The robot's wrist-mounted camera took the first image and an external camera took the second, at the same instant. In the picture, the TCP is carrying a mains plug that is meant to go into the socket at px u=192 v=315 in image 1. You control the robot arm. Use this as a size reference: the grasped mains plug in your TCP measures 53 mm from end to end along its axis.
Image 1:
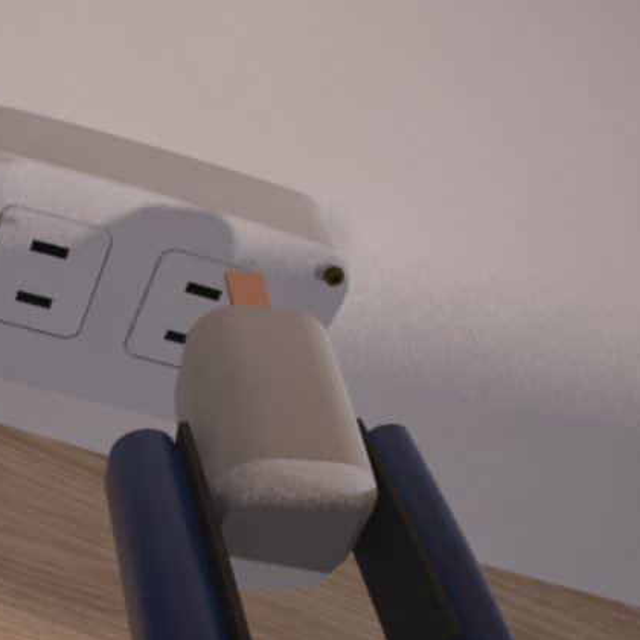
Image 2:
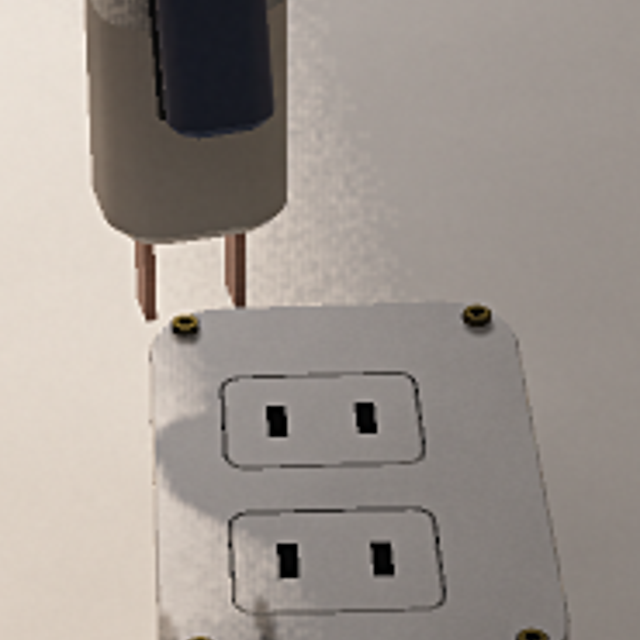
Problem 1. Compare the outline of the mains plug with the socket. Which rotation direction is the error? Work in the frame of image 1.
Counterclockwise
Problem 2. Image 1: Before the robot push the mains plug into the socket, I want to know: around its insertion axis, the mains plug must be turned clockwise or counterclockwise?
Clockwise
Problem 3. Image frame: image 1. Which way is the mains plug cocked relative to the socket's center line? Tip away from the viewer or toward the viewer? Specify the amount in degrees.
0°
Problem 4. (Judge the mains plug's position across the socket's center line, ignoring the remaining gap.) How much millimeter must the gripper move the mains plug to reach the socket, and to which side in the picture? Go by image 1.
8.5 mm to the left
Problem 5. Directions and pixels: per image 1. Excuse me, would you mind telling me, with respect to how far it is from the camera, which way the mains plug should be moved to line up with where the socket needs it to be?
Farther from the camera
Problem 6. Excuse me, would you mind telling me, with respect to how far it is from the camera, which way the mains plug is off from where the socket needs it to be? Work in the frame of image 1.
Too near the camera
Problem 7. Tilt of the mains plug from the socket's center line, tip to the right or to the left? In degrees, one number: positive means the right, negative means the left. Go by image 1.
-1
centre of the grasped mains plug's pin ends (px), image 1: (235, 304)
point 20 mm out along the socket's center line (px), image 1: (200, 377)
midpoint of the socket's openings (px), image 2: (321, 419)
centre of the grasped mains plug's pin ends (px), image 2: (191, 304)
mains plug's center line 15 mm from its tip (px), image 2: (189, 213)
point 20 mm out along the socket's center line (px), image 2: (322, 304)
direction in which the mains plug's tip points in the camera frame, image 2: [0.08, 0.80, 0.59]
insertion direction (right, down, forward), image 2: [0.07, 0.79, 0.60]
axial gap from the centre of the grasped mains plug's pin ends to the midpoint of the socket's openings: 21.3 mm
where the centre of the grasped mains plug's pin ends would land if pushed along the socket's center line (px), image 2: (193, 426)
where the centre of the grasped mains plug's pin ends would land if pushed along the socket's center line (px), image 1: (221, 242)
